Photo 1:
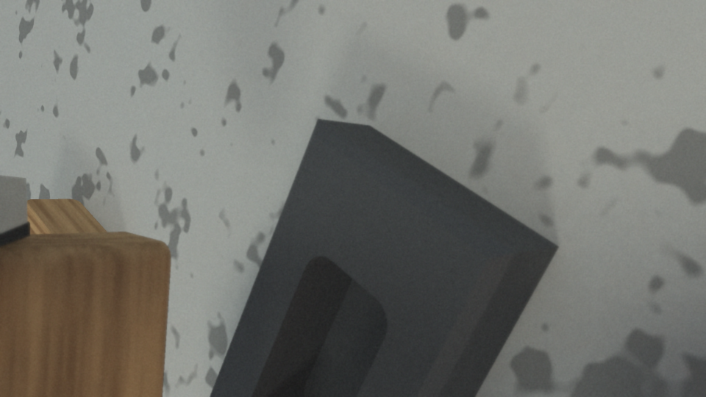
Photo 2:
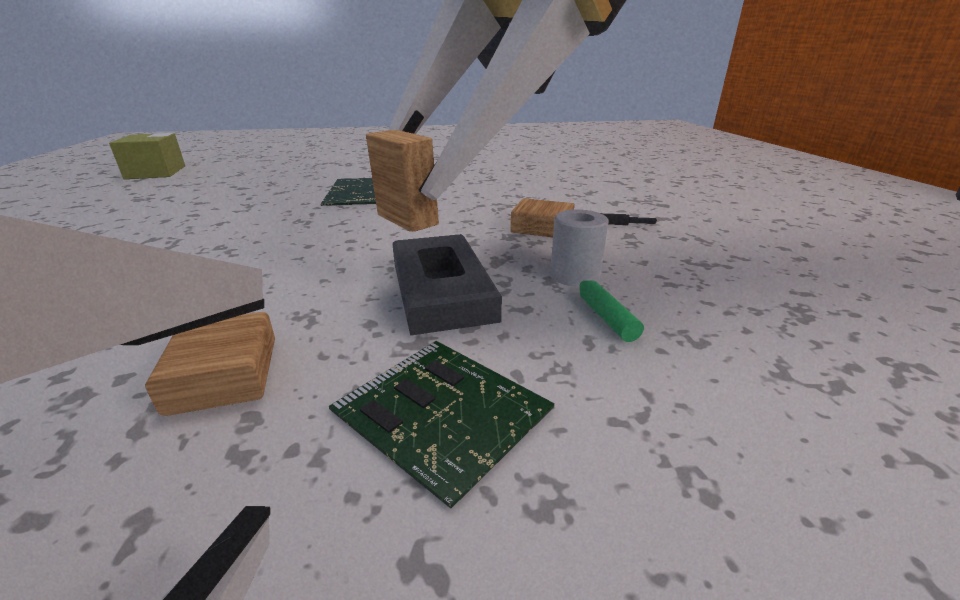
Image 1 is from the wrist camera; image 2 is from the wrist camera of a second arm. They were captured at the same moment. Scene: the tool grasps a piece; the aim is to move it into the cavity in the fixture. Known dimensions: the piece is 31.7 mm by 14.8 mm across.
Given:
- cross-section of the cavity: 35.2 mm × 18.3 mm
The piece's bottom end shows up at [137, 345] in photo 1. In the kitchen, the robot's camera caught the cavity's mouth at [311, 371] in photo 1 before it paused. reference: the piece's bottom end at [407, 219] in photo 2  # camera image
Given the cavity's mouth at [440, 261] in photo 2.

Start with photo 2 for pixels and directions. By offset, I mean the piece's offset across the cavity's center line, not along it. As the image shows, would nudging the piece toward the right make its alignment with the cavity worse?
No
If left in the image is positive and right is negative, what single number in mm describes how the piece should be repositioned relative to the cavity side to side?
-14 mm
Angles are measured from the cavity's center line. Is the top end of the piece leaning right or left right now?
Left
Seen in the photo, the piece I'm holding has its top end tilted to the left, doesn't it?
Yes
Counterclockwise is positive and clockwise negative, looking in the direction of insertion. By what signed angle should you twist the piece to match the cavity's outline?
-24°
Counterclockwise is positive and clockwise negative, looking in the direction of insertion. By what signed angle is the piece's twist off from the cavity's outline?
+24°
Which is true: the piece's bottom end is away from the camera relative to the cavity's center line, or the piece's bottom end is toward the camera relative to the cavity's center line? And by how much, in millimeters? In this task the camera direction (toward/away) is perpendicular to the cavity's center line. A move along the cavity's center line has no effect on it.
2 mm toward
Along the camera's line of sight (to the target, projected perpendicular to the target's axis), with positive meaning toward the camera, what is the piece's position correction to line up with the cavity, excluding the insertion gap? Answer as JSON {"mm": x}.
{"mm": -2}
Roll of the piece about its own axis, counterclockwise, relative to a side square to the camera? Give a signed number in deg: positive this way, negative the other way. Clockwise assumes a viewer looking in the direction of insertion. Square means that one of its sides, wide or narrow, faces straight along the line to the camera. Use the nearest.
28
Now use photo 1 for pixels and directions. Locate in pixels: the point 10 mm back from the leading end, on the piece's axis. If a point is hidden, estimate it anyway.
[68, 357]
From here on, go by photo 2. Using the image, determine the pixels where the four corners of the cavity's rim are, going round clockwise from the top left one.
[416, 249], [451, 245], [467, 275], [426, 279]
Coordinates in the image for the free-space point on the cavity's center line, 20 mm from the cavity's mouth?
[438, 221]
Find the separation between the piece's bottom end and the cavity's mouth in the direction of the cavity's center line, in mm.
23
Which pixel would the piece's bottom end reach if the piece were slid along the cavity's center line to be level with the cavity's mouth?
[411, 265]
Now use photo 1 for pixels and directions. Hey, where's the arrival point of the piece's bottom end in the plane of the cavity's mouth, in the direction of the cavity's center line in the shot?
[258, 322]
